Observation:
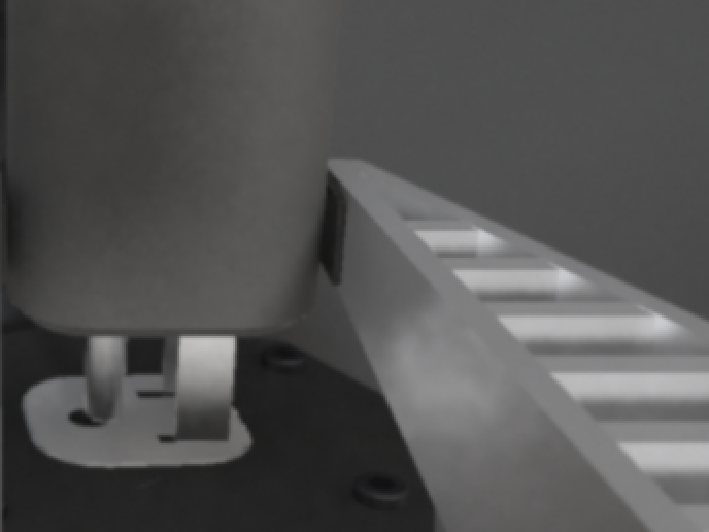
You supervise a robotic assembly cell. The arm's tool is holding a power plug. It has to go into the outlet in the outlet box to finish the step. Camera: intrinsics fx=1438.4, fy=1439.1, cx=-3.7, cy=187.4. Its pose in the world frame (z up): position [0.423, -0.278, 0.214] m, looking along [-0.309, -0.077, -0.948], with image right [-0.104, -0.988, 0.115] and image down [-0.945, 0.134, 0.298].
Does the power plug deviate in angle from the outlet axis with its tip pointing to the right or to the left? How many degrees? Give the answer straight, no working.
1 degree right
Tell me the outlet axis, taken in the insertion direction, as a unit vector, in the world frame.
[-0.99, 0.13, 0.00]
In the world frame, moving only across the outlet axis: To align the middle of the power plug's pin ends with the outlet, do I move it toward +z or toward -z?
-z
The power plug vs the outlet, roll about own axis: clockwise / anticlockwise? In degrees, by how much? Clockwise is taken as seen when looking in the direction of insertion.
7 degrees clockwise
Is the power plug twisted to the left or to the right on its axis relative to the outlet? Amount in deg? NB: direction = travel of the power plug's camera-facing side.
7 degrees left
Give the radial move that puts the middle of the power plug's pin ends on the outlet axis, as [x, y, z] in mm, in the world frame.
[0.1, 0.7, -6.7]
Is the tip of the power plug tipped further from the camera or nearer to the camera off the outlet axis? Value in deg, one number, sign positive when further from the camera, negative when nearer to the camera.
+3
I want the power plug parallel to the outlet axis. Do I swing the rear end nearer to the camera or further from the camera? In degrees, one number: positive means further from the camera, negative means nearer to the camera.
+3
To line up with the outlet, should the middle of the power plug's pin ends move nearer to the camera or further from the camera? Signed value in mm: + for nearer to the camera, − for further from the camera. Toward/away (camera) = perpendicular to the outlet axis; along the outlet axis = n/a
-6.3
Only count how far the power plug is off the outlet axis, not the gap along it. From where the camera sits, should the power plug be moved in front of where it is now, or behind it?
behind
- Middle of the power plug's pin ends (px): [152, 414]
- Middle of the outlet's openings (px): [133, 416]
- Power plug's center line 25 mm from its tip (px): [160, 223]
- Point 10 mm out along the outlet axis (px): [138, 344]
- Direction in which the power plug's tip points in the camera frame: [0.00, 0.94, 0.34]
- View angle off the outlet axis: 64 degrees
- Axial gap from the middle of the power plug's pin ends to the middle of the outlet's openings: 3.6 mm
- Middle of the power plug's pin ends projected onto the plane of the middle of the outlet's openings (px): [150, 440]
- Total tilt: 3 degrees
